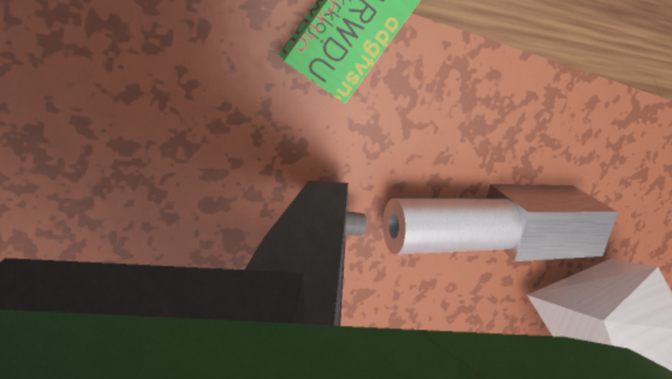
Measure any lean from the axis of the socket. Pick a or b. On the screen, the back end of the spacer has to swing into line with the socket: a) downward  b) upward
a
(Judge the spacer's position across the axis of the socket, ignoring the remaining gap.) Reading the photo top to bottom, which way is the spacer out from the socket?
Toward the top
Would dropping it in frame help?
Yes
